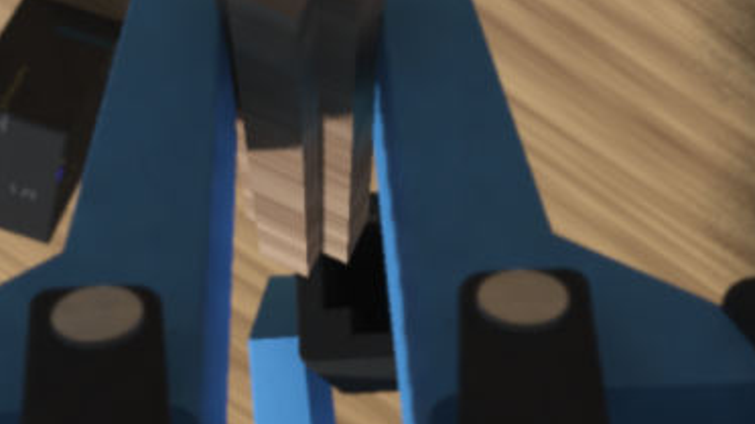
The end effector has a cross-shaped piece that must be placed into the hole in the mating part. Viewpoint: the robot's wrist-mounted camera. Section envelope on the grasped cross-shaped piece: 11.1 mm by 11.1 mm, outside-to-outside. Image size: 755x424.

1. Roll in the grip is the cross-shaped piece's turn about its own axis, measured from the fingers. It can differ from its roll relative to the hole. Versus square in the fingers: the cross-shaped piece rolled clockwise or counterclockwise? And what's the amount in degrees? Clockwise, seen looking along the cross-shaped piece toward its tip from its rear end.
clockwise, 27°
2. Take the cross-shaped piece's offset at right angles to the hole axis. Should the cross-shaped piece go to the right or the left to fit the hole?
It should go to the right.
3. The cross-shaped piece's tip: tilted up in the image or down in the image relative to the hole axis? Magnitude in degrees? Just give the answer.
down, 5°
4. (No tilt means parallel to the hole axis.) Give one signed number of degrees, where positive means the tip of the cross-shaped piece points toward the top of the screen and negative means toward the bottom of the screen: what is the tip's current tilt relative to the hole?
-5
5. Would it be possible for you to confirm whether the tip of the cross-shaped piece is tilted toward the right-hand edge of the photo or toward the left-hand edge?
It is tilted toward the left-hand edge.
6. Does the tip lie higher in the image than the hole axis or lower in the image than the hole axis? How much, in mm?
higher, 2.4 mm
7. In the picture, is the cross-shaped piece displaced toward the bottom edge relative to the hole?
No
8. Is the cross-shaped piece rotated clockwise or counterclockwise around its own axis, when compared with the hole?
clockwise
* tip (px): (307, 217)
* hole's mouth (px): (379, 274)
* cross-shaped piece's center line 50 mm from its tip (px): (301, 28)
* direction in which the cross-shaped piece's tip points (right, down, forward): [-0.01, 0.44, 0.90]
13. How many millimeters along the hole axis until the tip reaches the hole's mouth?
Hard to tell when looking along the axis: about 7 to 28 mm. A look from the side would settle it.
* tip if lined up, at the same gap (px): (357, 240)
